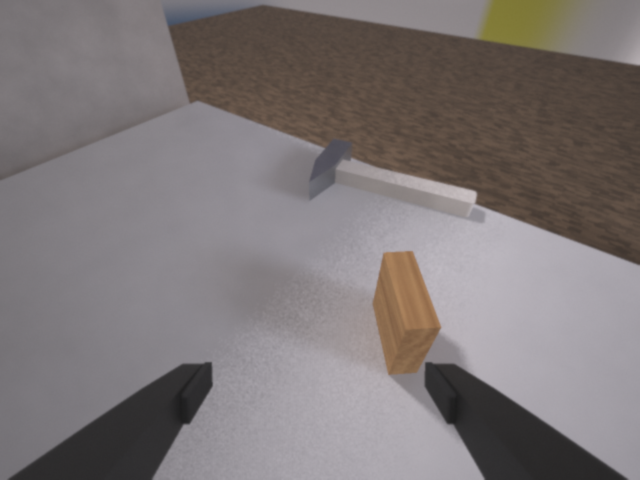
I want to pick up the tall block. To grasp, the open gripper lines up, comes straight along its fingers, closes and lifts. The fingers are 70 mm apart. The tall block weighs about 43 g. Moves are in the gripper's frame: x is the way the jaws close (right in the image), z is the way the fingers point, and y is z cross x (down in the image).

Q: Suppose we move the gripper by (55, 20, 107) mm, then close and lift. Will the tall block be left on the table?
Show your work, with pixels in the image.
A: Open fingertips: (347, 320) and (452, 320)
Their height above the table: 30 mm
Way in: clear.
The fingers overlap it by 35 mm from their tips.
Width at the pads: 20 mm
Once gripped, the pads press on it head-on.
Weight: about 43 g
Center of mass: (400, 313)
The pads can hold that.
Answer: No

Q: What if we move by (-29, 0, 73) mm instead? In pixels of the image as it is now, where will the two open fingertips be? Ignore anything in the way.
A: (204, 306) and (330, 306)

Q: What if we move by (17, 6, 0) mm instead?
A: (265, 391) and (474, 391)

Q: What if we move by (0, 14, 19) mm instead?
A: (230, 383) and (407, 383)

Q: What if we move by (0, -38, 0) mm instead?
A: (209, 260) and (428, 260)
